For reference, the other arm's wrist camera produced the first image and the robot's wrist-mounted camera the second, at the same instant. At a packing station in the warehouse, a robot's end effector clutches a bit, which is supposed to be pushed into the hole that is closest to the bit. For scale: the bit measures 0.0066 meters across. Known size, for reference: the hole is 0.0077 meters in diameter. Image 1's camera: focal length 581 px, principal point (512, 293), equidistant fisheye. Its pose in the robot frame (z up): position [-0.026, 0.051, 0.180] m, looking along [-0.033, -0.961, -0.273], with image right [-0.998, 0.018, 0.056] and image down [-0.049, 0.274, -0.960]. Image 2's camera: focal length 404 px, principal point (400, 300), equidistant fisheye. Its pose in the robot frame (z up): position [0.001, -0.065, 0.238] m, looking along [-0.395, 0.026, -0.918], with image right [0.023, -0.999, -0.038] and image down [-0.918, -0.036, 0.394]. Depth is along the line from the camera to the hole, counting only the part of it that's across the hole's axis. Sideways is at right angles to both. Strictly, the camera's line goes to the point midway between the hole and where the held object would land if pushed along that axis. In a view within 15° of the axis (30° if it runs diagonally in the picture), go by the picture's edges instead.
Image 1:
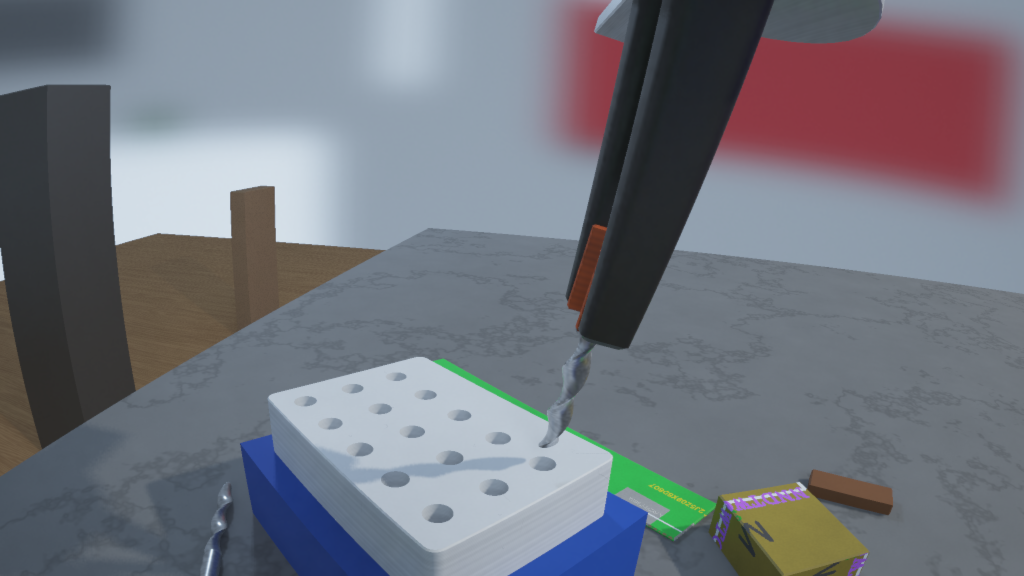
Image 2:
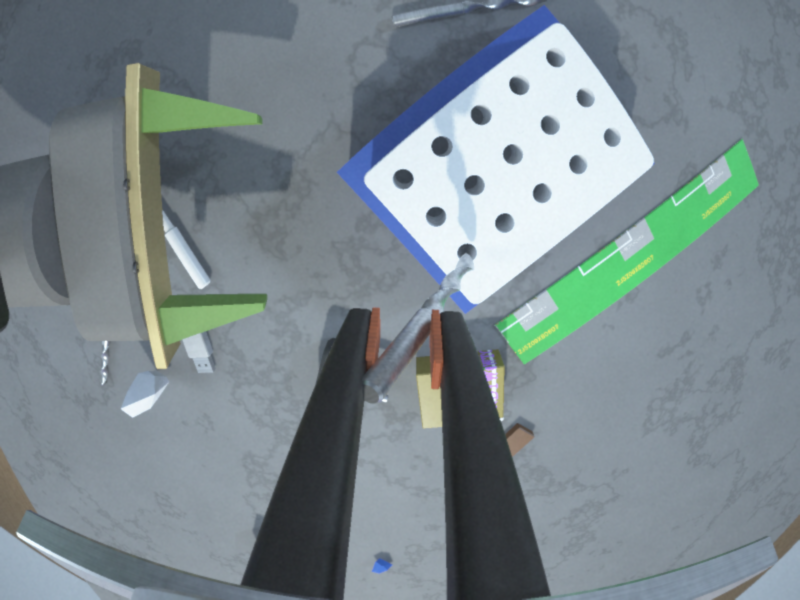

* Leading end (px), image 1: (548, 442)
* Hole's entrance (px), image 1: (542, 463)
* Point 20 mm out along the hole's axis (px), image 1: (548, 399)
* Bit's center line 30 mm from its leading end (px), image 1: (576, 367)
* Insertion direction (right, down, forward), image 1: [-0.06, 0.96, 0.27]
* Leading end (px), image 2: (469, 261)
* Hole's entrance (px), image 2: (467, 253)
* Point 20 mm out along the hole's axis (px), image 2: (474, 270)
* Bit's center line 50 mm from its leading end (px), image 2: (414, 334)
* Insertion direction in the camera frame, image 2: [0.04, -0.39, 0.92]
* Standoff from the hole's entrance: 7 mm
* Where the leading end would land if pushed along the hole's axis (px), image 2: (466, 255)
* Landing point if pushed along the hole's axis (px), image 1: (546, 463)
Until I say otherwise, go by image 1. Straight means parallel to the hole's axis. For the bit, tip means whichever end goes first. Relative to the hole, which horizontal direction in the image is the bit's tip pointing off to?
Left
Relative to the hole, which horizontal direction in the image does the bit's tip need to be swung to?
Right
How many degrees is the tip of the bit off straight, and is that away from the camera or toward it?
22°, away from the camera
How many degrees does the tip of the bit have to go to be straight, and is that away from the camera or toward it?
22°, toward the camera
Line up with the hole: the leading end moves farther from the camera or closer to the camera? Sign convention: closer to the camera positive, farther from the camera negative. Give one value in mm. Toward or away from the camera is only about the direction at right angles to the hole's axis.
0
